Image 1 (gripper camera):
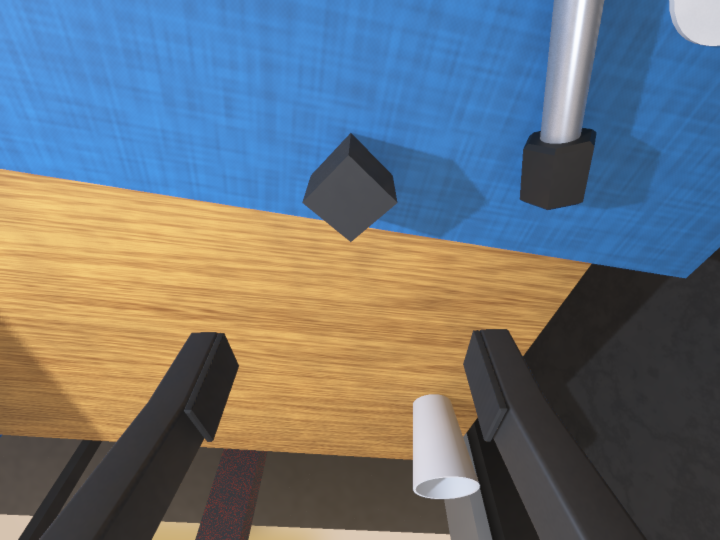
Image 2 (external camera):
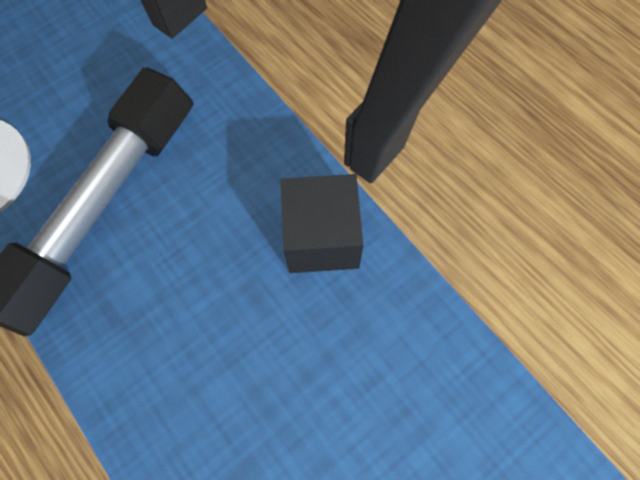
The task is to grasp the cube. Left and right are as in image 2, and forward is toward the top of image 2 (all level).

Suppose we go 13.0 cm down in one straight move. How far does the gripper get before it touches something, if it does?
All the way
